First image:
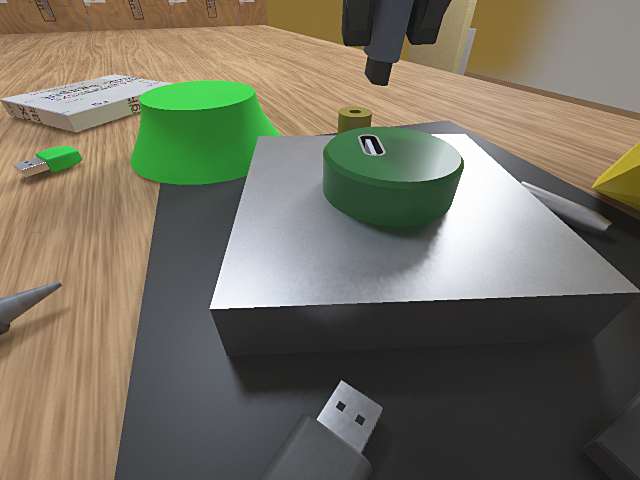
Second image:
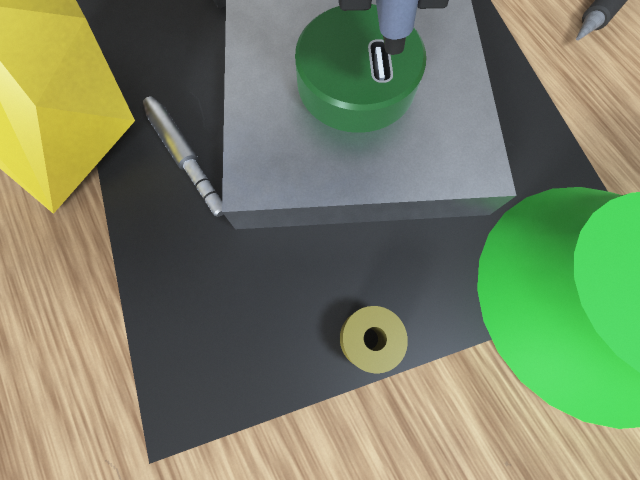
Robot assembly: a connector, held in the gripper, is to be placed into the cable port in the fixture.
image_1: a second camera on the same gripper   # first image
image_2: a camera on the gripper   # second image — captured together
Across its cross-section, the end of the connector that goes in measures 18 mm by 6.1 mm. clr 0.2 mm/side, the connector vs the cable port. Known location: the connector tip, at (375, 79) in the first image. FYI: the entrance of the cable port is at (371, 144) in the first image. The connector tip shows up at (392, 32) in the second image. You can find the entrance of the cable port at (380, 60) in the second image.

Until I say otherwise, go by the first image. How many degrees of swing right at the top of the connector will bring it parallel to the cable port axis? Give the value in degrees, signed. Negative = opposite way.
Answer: -6
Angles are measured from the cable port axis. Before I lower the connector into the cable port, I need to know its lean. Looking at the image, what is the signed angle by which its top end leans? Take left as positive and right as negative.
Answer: -6°
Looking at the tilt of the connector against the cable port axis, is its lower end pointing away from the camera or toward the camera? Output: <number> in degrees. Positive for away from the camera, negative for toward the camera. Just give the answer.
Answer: -1
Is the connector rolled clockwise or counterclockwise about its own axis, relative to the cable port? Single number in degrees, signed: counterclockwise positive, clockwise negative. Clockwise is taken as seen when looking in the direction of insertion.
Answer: 0
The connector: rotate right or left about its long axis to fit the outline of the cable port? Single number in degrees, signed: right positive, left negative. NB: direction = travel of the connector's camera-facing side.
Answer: 0
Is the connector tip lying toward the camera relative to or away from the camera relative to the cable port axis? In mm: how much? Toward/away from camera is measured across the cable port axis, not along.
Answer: 7.8 mm away
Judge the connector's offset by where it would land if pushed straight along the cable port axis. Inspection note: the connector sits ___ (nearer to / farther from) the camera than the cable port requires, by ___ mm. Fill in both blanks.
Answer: Farther from, 7.8 mm
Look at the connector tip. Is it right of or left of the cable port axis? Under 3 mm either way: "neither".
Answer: neither
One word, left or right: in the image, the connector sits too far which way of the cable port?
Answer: left
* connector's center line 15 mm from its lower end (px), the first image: (385, 29)
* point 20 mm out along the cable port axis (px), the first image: (377, 87)
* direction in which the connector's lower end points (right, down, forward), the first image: [-0.12, 0.77, 0.63]
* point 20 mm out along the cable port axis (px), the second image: (390, 15)
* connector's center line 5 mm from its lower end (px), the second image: (393, 19)
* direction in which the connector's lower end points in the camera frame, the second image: [0.12, 0.27, 0.95]
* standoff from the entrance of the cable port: 20.8 mm
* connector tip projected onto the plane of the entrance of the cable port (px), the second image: (381, 77)
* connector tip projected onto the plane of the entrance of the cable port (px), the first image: (369, 136)
